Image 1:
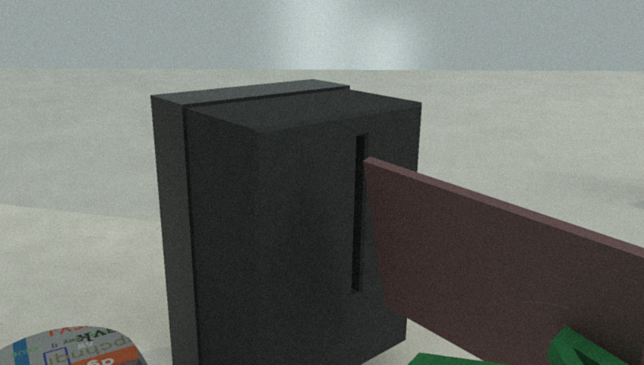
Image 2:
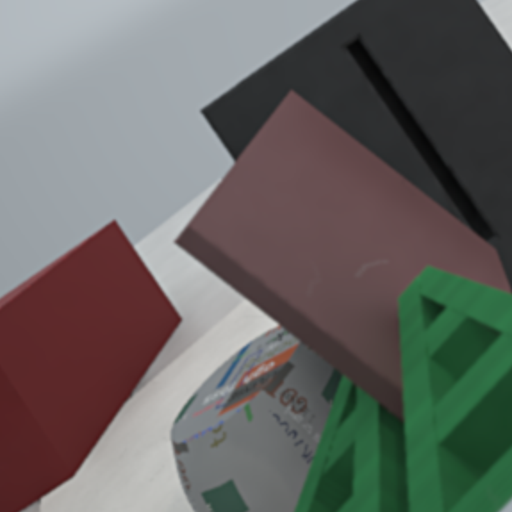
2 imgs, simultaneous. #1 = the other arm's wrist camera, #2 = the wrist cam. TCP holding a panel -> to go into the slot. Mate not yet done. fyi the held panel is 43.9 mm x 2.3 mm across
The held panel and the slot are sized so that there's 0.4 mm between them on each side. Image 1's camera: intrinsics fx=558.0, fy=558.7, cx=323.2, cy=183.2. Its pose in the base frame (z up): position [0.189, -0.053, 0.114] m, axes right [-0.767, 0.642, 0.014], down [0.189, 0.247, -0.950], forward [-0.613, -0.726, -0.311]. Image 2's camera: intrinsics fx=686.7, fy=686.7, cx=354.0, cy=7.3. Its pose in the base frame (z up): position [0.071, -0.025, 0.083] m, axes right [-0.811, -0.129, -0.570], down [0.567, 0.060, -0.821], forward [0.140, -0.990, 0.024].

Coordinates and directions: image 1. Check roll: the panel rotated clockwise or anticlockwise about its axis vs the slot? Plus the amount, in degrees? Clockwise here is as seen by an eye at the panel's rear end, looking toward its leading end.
anticlockwise, 17 degrees

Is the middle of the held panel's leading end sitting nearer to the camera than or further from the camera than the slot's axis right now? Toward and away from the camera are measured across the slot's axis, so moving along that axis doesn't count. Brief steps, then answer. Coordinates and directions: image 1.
Image 1: leading end at (377, 236), slot at (359, 218)
Image 2: leading end at (389, 174), slot at (419, 141)
Let g be the gap along the axis, d the offset away from image 1's camera, and s the offset downward in image 1
s ≈ 2.4 mm
In image 1 it looks 5.6 mm out along the axis: 0.75 g + 0.66 d - 0.01 s = 5.6
In image 2 it looks -4.6 mm across the axis (right is positive): 0.98 d + 0.17 s = -4.6
Solving: g = 12.0 mm, d = -5.1 mm
=> nearer

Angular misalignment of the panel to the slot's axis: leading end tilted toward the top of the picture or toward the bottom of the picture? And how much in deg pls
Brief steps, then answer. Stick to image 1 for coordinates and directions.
Leading end at (377, 236)
50 mm back along its center line: (584, 331)
If it were straight, that would be at (581, 325)
The difference has a component of 4.9 px toward the bottom of the picture
At about 5.6 px/mm, that's 4.9 / 5.6 = 0.9 mm
Its rear end leans asin(0.9 / 50) = 1° that way, so its leading end points toward the top of the picture
=> up, 1 degree

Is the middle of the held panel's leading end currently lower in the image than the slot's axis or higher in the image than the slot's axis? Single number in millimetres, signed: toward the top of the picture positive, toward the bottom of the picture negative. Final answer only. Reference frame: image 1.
-2.4

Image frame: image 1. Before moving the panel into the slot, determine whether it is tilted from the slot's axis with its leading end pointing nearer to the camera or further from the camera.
nearer

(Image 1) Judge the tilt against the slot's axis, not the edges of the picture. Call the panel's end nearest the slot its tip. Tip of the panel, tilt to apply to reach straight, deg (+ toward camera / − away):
-4°
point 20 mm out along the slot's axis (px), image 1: (418, 243)
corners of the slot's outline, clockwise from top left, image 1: (358, 136), (366, 135), (360, 292), (352, 296)
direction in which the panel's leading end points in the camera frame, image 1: [-0.69, -0.28, 0.67]
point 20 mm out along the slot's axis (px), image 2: (417, 172)
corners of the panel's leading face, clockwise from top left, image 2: (291, 89), (495, 249), (487, 259), (283, 100)
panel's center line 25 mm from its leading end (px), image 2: (389, 231)
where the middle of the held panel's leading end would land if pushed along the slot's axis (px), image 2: (393, 155)
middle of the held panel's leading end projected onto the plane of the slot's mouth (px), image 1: (343, 222)

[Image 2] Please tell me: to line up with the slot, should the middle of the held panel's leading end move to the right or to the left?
right

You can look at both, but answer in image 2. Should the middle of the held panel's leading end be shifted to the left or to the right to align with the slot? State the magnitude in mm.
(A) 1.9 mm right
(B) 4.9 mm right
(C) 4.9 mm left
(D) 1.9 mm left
B
